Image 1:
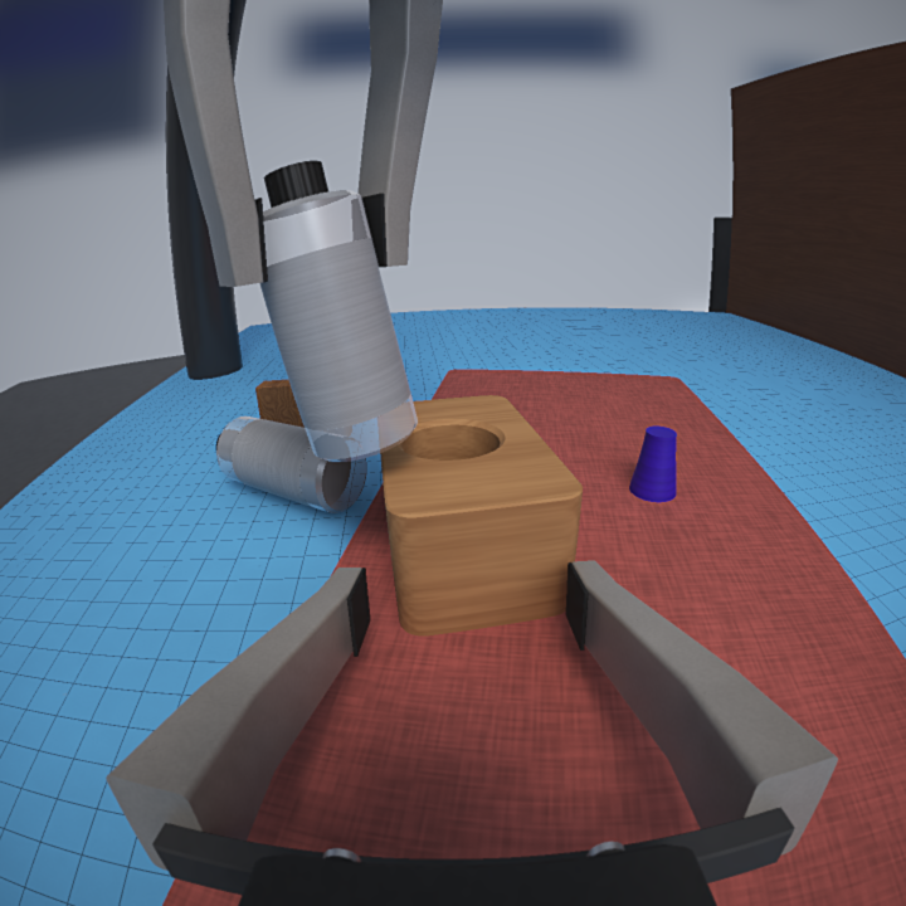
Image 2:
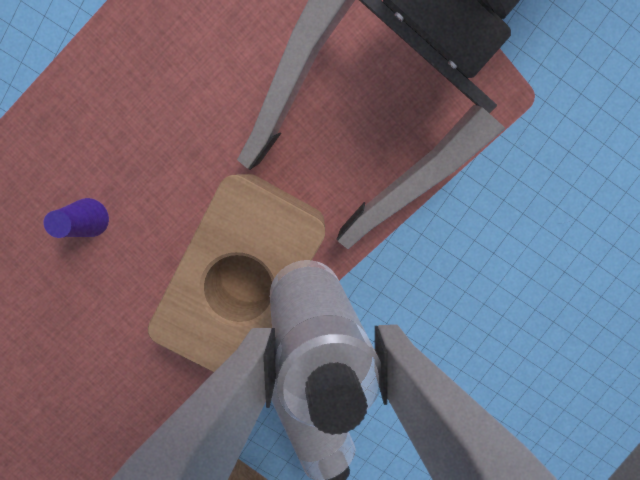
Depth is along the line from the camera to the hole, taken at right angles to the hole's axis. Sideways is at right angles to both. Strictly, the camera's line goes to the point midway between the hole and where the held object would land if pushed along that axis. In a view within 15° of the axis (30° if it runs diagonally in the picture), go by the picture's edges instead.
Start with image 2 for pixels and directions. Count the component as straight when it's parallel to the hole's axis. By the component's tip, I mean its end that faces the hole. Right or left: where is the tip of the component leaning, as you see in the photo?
left
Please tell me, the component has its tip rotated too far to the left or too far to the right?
Too far to the left.
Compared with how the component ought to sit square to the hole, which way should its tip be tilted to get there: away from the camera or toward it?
Away from the camera
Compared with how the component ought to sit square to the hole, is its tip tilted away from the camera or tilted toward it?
Toward it
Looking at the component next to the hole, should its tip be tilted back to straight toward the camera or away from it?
Its tip should be tilted back away from the camera.
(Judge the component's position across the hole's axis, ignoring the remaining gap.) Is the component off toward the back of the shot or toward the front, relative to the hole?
Toward the front
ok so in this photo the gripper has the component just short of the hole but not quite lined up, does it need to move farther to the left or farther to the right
farther to the left
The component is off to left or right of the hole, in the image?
Right
